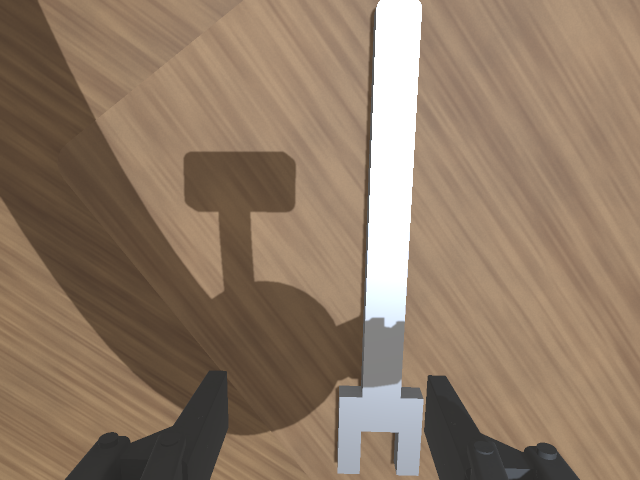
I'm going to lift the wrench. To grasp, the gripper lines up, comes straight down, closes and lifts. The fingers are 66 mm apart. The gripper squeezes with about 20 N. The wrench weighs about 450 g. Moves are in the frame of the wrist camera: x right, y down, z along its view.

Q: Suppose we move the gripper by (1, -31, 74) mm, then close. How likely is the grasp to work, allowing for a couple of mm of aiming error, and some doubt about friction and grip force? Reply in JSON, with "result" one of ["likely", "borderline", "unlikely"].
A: {"result": "unlikely"}
